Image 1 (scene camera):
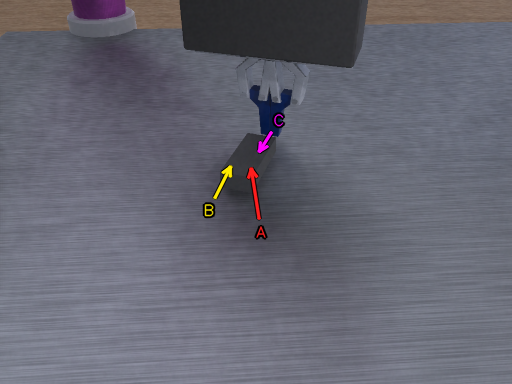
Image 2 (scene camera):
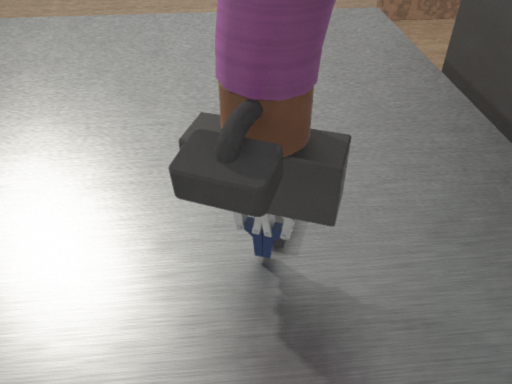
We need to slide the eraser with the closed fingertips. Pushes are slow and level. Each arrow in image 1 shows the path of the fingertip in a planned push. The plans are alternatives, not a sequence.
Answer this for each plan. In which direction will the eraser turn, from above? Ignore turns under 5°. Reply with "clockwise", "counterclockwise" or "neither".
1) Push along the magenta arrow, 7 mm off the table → neither
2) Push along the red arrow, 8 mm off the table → neither
